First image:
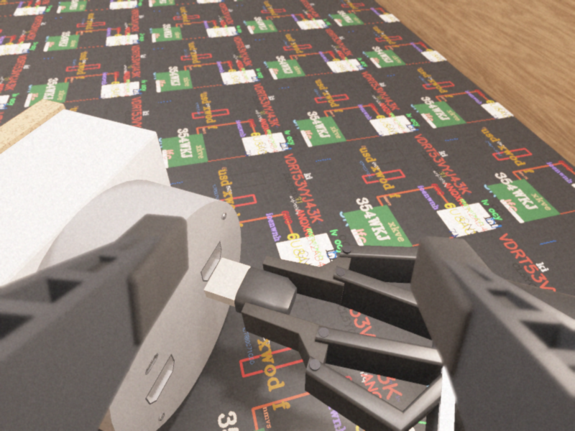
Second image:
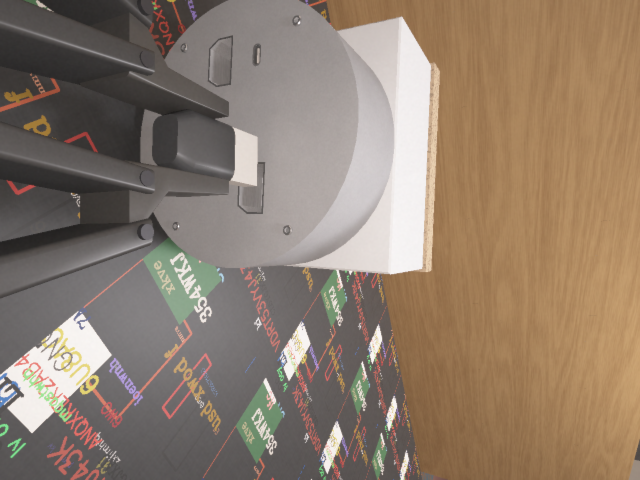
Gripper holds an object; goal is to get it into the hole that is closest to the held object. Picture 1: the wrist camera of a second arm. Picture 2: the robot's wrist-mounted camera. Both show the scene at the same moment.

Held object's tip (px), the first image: [214, 279]
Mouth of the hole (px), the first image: [212, 263]
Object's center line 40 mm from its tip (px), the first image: [284, 302]
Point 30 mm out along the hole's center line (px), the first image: [261, 279]
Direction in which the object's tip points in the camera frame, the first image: [-0.94, -0.26, 0.21]
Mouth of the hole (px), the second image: [250, 188]
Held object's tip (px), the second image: [246, 162]
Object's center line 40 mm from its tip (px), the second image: [174, 141]
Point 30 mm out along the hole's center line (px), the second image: [203, 178]
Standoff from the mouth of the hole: 6.8 mm
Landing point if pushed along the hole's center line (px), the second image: [255, 165]
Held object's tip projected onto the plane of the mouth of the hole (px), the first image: [203, 275]

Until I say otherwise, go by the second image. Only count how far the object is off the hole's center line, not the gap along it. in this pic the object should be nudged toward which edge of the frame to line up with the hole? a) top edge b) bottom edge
b

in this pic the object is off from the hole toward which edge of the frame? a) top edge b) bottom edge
a

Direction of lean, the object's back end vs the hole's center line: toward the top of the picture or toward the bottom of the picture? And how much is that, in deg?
0 deg

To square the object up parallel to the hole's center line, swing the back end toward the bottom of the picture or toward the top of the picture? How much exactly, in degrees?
0 deg

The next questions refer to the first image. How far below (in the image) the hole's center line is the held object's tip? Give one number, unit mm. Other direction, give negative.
+7.8

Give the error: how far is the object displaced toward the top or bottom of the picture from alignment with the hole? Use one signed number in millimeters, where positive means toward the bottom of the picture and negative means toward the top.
+7.8 mm

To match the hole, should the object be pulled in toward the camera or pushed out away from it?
Pushed out

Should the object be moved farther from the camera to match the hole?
Yes
